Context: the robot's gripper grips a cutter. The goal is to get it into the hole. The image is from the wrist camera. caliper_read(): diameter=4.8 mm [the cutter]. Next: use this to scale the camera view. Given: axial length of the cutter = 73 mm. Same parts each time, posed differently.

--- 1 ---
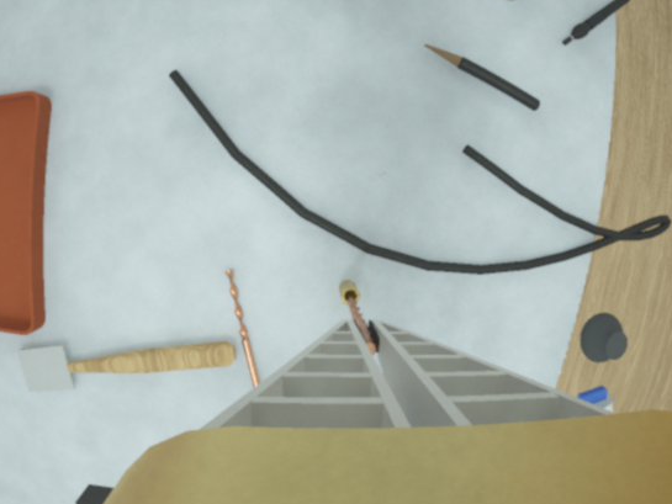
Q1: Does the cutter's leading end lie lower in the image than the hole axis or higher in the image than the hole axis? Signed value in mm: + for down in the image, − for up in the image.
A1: 0.4
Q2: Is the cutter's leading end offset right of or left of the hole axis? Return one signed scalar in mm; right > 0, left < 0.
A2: 0.0
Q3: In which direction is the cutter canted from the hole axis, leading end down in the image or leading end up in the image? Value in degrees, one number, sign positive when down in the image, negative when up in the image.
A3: 0
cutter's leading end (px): (352, 301)
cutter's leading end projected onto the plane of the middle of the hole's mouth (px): (350, 297)
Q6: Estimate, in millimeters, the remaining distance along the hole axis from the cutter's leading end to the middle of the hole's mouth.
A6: Can't tell exactly when looking along the axis: about 0 to 18 mm. A look from the side would help.

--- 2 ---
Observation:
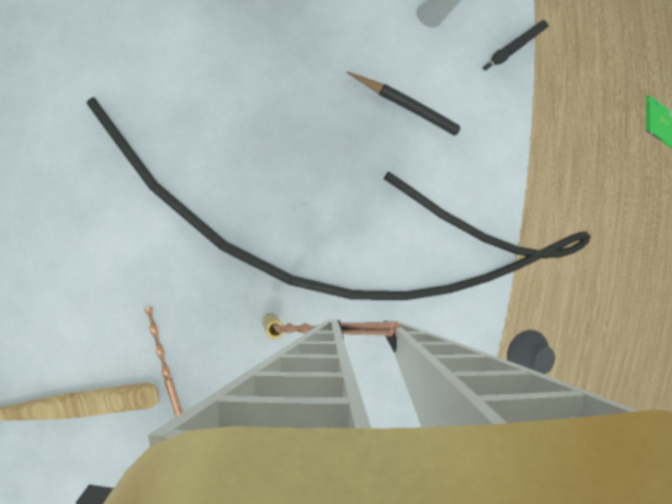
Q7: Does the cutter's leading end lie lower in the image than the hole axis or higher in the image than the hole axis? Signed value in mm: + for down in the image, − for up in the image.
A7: -3.5
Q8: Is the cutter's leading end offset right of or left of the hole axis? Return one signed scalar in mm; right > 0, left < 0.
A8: -0.6
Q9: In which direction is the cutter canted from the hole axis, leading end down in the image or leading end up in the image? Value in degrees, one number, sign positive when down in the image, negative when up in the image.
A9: 9
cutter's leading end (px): (276, 327)
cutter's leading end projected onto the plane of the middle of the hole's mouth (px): (273, 322)
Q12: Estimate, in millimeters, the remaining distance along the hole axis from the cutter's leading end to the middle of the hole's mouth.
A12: Can't tell exactly when looking along the axis: about 0 to 20 mm. A look from the side would help.

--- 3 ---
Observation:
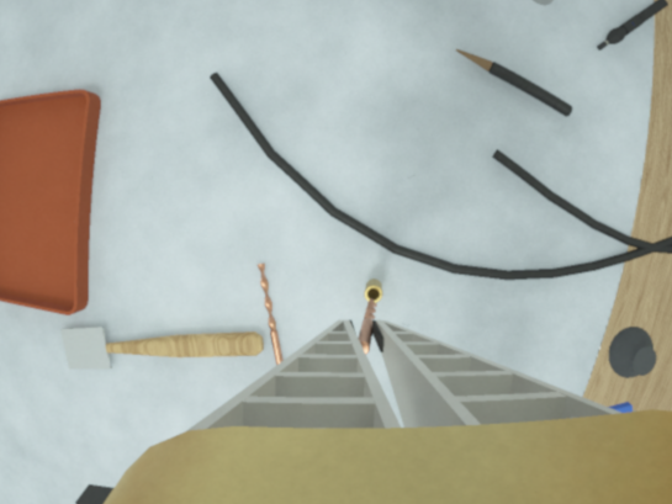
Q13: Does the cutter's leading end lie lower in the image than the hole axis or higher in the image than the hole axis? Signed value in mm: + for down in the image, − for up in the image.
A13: 1.3
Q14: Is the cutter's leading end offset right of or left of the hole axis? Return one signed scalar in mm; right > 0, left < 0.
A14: -0.1
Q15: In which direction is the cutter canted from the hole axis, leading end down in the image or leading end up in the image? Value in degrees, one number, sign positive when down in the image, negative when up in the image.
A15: 0
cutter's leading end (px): (372, 303)
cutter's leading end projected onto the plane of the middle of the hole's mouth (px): (373, 296)
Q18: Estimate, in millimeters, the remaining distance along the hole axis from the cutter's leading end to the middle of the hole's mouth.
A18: Can't tell exactly when looking along the axis: about 0 to 24 mm. A look from the side would help.

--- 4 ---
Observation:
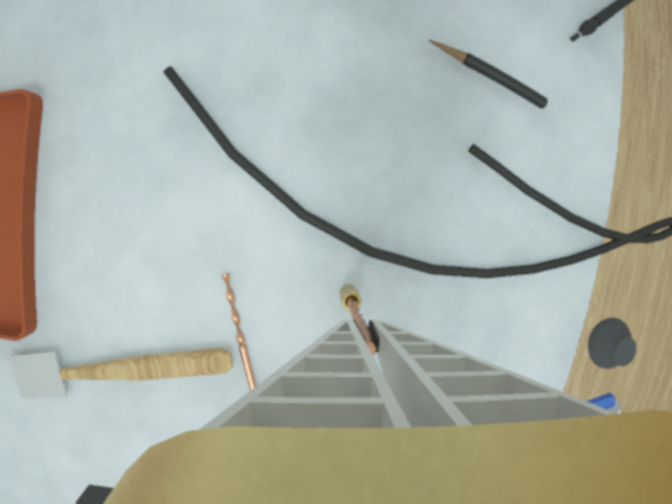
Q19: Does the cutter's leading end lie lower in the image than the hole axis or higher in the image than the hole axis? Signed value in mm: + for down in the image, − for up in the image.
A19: 0.0
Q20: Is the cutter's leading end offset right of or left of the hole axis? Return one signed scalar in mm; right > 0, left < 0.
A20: 0.0
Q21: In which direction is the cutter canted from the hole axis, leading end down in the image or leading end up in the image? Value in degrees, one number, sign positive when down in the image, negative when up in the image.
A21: 0
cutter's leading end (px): (351, 301)
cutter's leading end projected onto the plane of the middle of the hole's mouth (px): (351, 301)
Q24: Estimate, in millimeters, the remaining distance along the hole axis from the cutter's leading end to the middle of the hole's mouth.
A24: Can't tell exactly when looking along the axis: about 0 to 8 mm. A look from the side would help.

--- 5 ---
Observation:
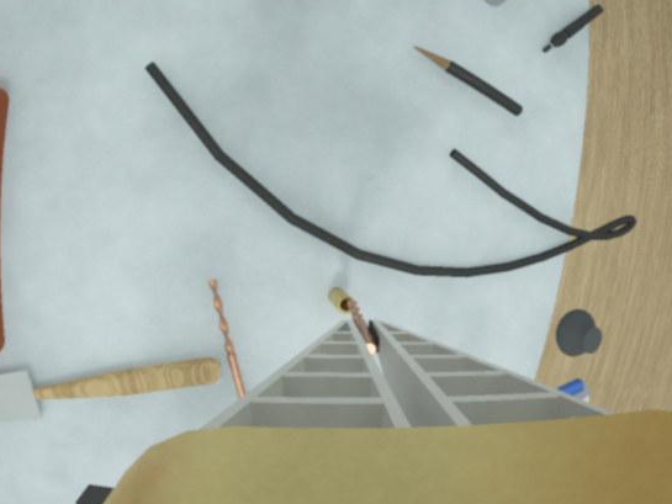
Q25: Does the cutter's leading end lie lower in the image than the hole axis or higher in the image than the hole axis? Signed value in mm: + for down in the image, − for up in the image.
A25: -2.1
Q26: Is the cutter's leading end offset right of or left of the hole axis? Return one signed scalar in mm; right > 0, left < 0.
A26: 2.1
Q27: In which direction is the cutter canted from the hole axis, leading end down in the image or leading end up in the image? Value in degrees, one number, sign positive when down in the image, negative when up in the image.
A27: 0
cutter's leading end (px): (351, 301)
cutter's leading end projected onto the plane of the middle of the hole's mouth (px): (350, 300)
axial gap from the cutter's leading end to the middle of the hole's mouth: 2.4 mm

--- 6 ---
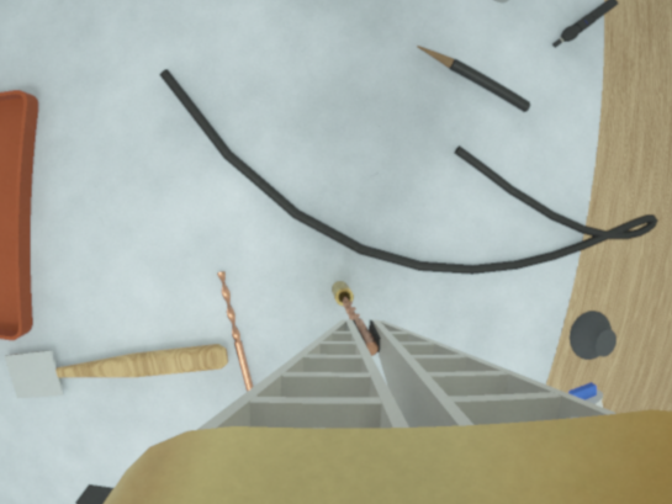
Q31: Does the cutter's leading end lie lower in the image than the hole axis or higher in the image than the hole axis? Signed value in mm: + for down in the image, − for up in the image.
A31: 0.0
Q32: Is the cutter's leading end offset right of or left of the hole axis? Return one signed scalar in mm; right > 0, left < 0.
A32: 0.0
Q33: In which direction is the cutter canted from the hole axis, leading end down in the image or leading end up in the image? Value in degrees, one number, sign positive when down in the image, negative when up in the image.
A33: 0
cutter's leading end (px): (346, 301)
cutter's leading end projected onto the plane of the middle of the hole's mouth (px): (344, 297)
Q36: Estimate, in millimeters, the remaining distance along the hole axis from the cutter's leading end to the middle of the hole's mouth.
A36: Can't tell exactly when looking along the axis: about 0 to 18 mm. A look from the side would help.

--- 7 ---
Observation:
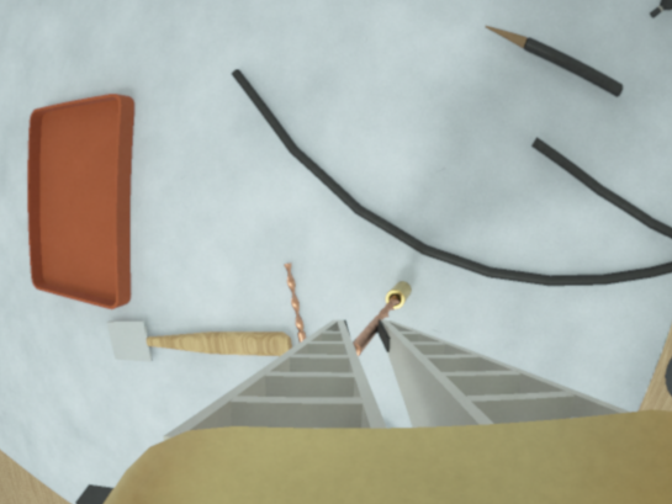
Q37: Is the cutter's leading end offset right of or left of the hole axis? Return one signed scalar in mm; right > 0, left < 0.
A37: 0.6
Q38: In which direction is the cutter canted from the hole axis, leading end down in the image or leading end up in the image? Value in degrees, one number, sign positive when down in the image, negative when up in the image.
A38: 0
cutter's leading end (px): (396, 299)
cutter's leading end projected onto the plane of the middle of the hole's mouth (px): (396, 299)
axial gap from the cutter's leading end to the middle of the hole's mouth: 0.5 mm
